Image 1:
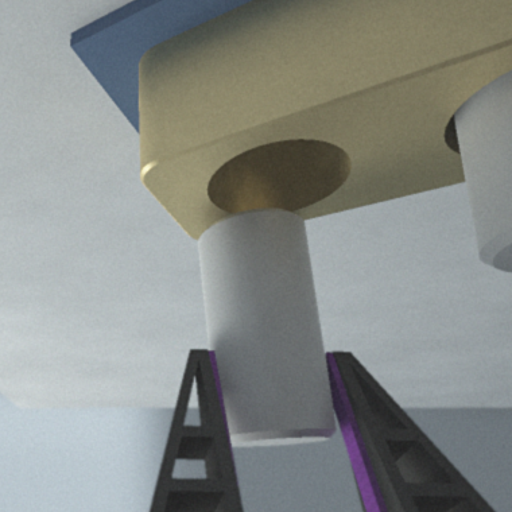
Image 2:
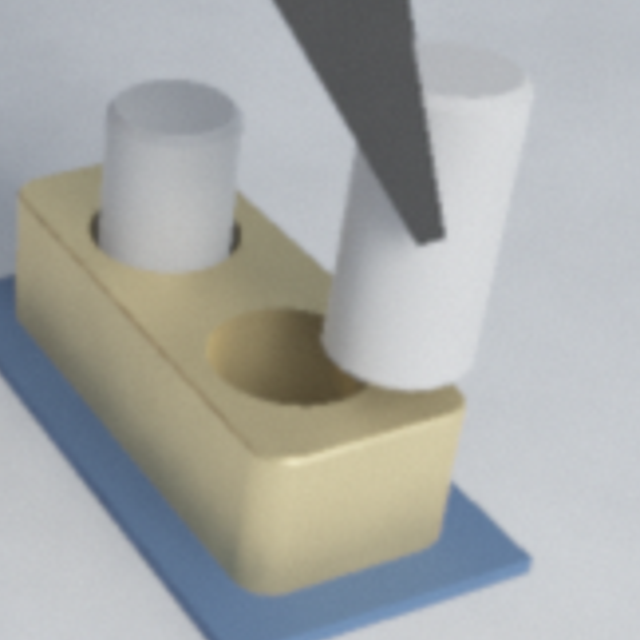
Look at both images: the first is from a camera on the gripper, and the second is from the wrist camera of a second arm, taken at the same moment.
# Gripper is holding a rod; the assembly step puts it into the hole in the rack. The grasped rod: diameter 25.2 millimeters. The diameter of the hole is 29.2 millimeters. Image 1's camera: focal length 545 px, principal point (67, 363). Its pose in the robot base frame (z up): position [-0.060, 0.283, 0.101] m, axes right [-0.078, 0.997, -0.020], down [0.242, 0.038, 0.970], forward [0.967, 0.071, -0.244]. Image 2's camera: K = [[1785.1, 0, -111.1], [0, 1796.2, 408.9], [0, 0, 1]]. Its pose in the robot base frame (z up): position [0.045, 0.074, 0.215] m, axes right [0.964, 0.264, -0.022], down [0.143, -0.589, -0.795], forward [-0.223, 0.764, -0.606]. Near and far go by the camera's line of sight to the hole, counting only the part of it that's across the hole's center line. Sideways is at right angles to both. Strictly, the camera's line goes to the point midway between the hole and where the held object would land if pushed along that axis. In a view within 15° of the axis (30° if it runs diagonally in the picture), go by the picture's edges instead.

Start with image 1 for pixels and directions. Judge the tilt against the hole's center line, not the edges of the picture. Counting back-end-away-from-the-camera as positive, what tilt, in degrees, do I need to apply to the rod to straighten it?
-2 degrees

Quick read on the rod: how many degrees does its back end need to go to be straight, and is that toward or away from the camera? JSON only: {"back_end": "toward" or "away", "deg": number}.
{"back_end": "toward", "deg": 2}

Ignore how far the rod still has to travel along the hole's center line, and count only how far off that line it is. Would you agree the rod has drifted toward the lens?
No

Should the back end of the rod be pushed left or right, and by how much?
Left, 3°

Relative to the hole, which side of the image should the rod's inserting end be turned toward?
Right
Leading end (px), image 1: (249, 230)
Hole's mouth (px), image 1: (276, 182)
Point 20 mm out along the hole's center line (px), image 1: (283, 267)
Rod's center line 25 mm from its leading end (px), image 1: (261, 326)
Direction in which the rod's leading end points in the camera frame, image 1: [-0.04, -0.97, 0.23]
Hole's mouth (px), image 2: (291, 355)
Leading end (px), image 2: (395, 355)
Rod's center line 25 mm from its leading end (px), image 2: (421, 225)
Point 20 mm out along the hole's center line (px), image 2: (305, 257)
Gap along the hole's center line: 2 mm
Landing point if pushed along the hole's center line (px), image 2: (393, 366)
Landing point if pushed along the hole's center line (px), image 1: (248, 221)
